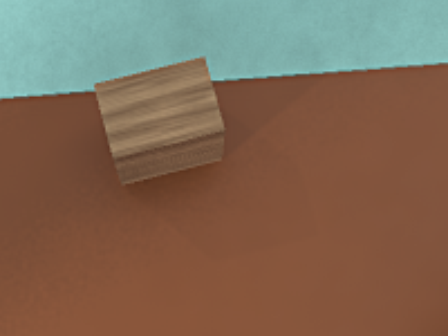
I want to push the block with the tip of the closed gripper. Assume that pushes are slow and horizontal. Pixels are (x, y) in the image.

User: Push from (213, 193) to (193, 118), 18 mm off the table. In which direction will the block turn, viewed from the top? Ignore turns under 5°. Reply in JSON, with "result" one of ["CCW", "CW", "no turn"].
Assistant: {"result": "CCW"}

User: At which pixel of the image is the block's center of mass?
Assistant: (161, 123)

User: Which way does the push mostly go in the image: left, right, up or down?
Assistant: up
